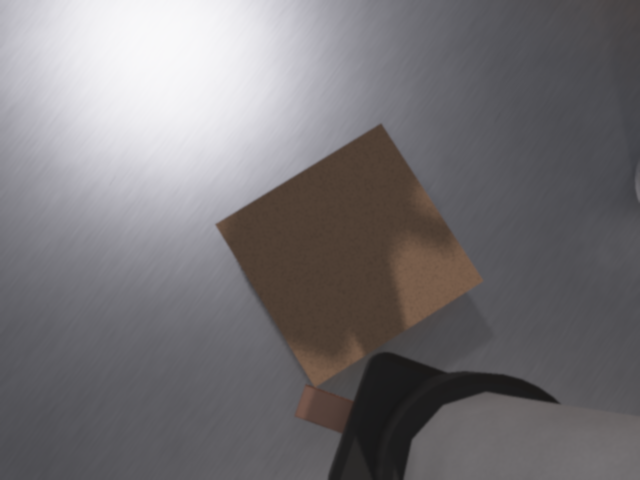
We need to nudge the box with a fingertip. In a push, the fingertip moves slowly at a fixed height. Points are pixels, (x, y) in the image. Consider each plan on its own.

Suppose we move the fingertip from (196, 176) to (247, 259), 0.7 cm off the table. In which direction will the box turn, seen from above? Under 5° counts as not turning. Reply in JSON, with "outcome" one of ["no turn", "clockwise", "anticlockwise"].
{"outcome": "anticlockwise"}

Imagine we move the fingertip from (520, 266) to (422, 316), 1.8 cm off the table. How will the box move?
It slides, and turns clockwise by about 25° (seen from above).

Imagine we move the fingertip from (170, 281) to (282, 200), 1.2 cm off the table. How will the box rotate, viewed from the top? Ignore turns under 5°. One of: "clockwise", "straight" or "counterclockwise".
clockwise

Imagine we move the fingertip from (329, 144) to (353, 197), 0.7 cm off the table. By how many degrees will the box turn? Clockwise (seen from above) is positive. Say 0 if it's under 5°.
13

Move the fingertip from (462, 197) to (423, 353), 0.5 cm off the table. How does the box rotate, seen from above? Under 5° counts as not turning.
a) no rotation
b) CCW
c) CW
c

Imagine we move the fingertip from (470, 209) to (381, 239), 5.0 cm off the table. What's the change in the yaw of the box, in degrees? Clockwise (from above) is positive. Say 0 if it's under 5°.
0

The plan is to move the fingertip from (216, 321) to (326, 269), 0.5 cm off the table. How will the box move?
It slides along with almost no turn.

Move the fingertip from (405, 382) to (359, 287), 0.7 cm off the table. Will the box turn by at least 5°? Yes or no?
No

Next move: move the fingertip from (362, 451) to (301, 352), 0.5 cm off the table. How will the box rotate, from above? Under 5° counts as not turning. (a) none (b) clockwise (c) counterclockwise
b

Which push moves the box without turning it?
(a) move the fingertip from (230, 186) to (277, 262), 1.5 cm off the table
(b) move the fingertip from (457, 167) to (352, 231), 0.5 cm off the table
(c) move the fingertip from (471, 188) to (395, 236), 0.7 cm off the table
(c)

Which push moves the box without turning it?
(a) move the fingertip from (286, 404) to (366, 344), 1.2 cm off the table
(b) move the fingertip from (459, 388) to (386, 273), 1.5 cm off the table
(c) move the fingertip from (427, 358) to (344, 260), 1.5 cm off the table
(c)
